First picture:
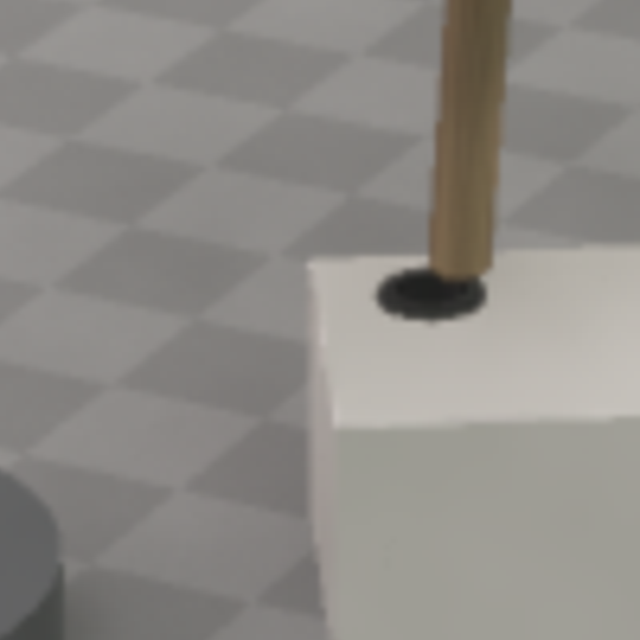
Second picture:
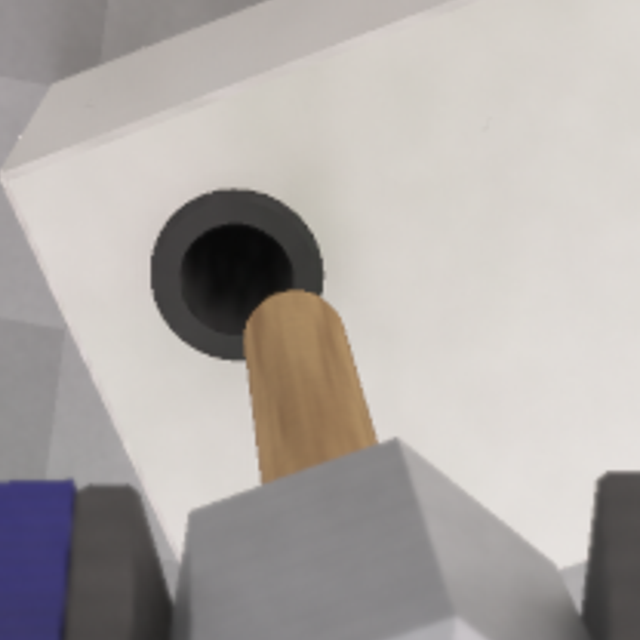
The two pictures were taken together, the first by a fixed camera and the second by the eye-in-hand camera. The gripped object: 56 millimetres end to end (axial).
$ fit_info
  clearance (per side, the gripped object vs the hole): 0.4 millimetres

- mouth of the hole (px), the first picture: [431, 287]
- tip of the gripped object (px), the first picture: [459, 268]
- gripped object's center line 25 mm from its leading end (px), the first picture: [476, 17]
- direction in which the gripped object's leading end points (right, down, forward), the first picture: [-0.04, 0.88, 0.48]
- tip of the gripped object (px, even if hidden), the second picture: [294, 338]
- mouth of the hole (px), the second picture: [236, 280]
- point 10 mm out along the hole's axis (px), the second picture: [231, 333]
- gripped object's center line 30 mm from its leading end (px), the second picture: [336, 538]
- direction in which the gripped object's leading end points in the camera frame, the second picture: [-0.12, -0.45, 0.88]
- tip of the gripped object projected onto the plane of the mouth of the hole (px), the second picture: [294, 320]
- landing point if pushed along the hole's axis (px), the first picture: [459, 302]

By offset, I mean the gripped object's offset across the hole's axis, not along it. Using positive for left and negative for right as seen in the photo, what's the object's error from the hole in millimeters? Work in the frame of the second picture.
-4 mm

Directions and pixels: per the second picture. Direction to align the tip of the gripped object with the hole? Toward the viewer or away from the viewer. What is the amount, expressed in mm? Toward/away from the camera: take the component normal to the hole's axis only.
toward, 2 mm

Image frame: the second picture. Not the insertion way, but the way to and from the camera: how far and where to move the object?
2 mm closer to the camera

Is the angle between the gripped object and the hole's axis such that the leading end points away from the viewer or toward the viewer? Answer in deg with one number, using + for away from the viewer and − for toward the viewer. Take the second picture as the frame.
+1.5

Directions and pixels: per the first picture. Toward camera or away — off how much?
3 mm toward the camera.

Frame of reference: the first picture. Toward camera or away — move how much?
3 mm away from the camera.
